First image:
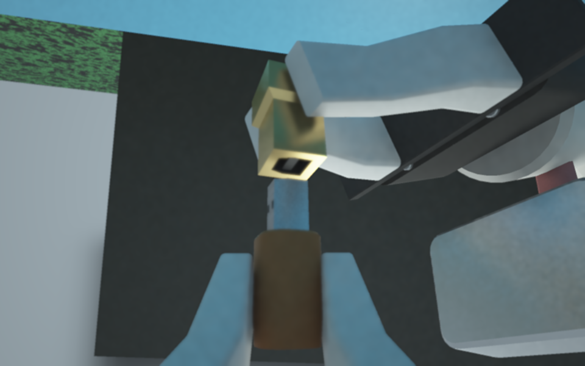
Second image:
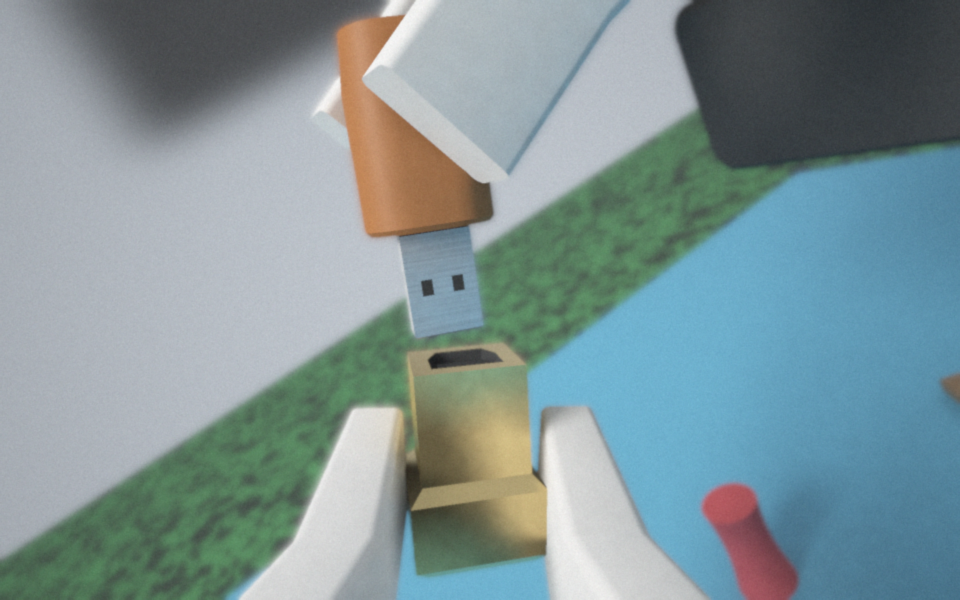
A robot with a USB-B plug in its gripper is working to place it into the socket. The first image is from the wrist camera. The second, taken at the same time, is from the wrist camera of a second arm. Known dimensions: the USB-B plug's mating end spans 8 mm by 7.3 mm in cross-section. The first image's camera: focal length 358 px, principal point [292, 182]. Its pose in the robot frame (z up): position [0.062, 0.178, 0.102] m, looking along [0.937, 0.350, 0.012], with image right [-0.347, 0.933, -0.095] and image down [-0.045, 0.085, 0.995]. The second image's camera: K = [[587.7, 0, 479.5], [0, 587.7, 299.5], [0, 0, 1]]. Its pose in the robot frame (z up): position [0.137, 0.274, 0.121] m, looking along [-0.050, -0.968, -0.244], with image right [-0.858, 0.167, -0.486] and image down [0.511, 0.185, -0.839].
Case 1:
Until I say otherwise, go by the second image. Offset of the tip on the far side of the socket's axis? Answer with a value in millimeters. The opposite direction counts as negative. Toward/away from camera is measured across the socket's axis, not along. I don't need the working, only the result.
0.3

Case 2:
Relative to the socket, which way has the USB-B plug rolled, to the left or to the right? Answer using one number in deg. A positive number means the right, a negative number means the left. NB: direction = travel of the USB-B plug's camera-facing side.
2

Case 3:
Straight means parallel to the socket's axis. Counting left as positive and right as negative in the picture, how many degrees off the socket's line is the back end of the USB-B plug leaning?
5°

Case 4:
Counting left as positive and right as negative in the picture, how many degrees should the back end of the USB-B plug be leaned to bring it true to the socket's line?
-5°

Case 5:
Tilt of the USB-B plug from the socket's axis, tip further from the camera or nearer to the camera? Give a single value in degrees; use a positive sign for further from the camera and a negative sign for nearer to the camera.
1

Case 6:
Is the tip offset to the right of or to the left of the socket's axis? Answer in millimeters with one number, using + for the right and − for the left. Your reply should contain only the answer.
-1.8

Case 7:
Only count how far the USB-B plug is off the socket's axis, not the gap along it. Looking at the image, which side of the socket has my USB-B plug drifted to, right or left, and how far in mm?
Left, 1.8 mm
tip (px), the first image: [286, 183]
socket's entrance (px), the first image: [290, 166]
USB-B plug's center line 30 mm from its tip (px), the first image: [286, 326]
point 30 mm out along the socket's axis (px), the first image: [295, 304]
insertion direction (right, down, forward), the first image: [-0.03, -0.91, 0.42]
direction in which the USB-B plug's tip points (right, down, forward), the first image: [-0.01, -0.94, 0.35]
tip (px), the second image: [445, 328]
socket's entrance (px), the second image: [462, 357]
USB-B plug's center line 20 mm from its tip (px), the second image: [419, 158]
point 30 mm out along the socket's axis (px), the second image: [445, 98]
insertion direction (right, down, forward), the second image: [0.06, 0.99, 0.15]
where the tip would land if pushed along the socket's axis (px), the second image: [447, 358]
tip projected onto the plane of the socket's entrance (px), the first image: [286, 169]
